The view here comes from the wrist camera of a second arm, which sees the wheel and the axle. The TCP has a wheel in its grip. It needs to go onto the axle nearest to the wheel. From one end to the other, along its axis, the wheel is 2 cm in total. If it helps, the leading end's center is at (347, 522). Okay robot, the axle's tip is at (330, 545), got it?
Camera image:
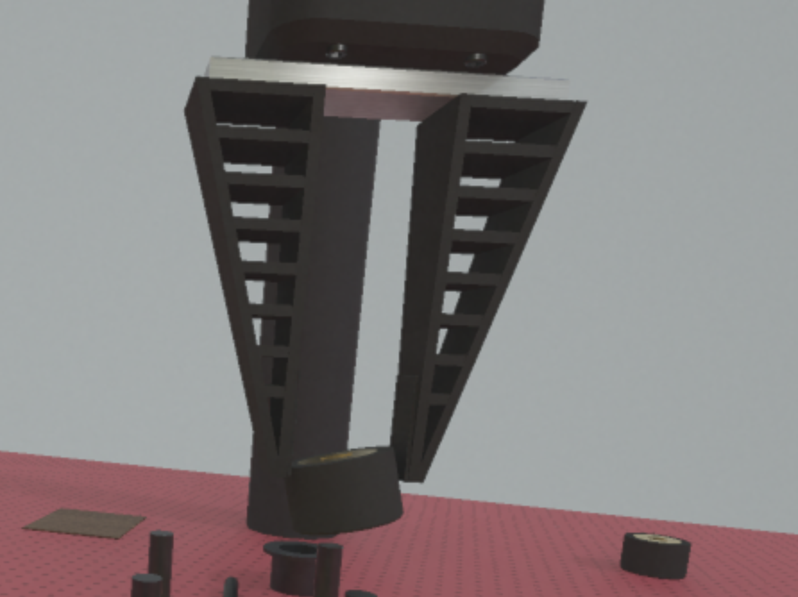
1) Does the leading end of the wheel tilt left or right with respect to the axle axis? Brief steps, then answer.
Leading end at (347, 522)
10 mm back along its center line: (341, 489)
If it were straight, that would be at (350, 488)
The difference has a component of 8.8 px left
At about 3.6 px/mm, that's 8.8 / 3.6 = 2.4 mm
Its rear end leans asin(2.4 / 10) = 14° that way, so its leading end points right
Final answer: right
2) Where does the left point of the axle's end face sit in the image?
(317, 543)
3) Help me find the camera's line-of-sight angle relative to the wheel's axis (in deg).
79°
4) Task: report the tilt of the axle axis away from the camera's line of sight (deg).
78°
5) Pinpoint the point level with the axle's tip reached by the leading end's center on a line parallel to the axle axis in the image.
(345, 545)
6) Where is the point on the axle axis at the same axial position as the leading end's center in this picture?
(332, 522)
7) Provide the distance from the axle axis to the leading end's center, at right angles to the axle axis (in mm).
4.4 mm
